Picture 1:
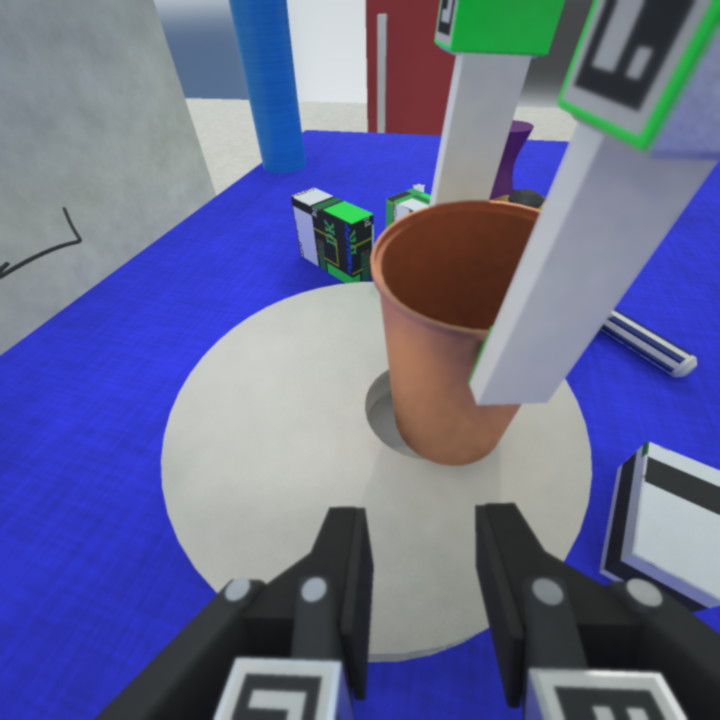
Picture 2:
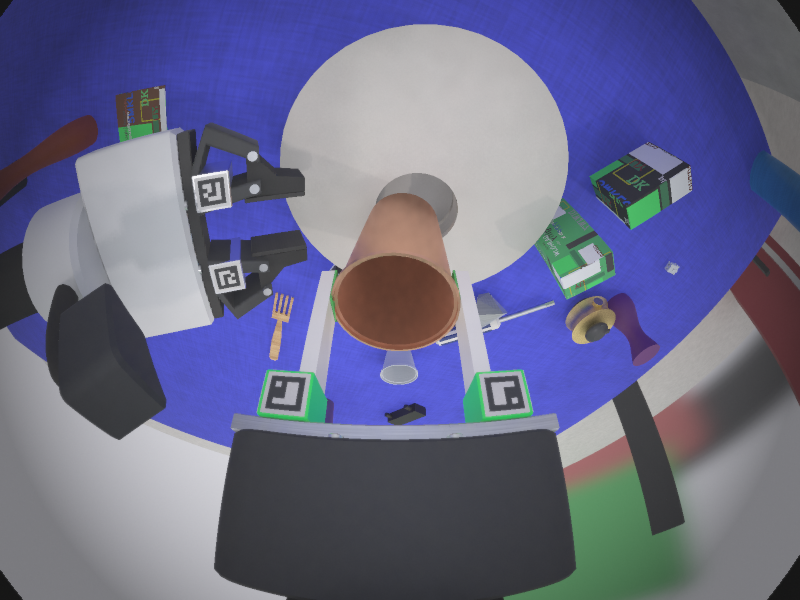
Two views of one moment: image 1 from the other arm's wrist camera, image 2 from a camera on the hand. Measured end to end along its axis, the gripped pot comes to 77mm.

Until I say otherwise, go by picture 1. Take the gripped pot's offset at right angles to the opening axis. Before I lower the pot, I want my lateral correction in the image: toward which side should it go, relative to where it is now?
The left.
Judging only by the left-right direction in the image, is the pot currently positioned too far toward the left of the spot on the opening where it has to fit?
No
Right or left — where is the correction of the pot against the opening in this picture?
Left
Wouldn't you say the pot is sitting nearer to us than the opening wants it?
Yes
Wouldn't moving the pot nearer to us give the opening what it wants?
No
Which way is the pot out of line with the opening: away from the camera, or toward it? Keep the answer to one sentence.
It is out of line toward the camera.
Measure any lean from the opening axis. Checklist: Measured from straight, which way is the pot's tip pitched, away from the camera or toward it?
The tip is pitched 5° away from the camera.
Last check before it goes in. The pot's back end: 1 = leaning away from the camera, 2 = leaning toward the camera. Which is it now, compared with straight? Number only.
2
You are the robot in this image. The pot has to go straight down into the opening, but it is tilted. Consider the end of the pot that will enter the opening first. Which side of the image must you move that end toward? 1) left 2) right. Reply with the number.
1
